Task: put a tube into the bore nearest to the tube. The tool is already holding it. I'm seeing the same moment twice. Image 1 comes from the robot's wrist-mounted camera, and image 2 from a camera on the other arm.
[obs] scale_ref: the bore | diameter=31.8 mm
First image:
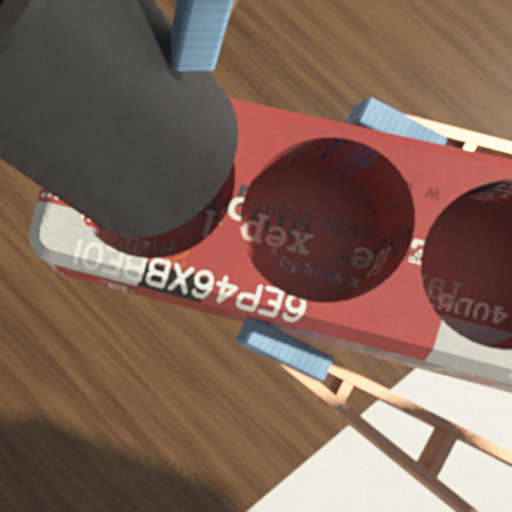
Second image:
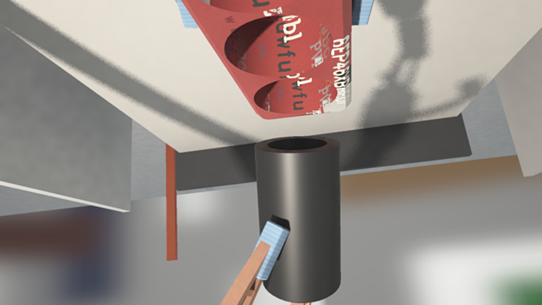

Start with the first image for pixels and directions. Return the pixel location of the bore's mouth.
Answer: (152,178)
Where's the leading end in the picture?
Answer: (150,152)
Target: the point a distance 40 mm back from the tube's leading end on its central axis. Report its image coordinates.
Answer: (27,36)
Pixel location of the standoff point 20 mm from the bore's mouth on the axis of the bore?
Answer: (155,155)
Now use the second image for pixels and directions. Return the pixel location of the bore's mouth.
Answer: (295,97)
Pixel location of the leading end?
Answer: (296,143)
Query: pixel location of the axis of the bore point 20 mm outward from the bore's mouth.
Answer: (298,147)
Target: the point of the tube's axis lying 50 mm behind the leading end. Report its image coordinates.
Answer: (300,266)
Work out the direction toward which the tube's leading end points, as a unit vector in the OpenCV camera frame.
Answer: [-0.05, -0.97, -0.22]
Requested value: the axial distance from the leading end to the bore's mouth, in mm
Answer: 18.0 mm
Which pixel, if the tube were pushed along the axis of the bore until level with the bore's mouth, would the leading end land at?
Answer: (293,99)
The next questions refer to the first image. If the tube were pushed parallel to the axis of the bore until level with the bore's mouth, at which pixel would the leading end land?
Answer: (148,173)
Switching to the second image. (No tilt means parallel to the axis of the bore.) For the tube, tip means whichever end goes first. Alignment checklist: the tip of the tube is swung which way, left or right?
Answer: right
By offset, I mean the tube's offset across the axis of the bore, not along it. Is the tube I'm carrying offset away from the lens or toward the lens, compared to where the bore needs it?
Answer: It's offset away from the lens.
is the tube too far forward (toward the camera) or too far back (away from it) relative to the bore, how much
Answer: too far back, 1.1 mm
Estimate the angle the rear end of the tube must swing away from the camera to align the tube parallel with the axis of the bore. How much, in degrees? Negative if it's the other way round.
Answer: -29
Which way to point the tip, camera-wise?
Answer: Away from the camera.
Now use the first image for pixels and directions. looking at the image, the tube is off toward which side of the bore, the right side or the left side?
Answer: the left side
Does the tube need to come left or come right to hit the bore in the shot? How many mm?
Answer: Right, 0.8 mm
